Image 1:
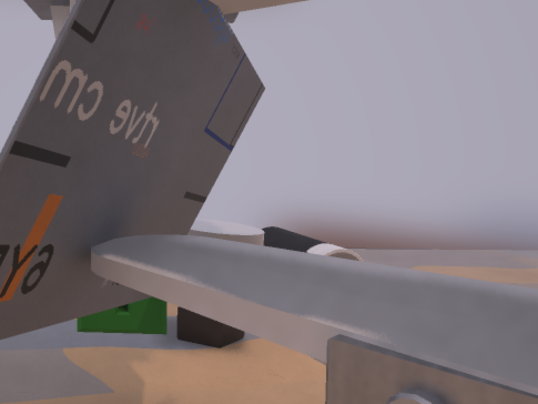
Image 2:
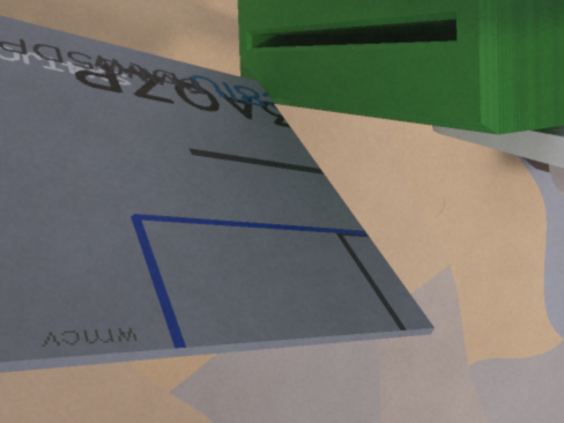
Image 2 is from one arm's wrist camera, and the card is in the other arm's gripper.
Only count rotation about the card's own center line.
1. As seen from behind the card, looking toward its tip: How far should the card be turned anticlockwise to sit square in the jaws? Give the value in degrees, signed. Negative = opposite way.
26
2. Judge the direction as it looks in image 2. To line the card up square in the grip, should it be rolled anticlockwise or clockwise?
anticlockwise
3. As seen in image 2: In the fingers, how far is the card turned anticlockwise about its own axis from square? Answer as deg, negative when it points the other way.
-26
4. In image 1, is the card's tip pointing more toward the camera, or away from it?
away
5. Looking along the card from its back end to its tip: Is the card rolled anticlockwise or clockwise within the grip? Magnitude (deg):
26° clockwise
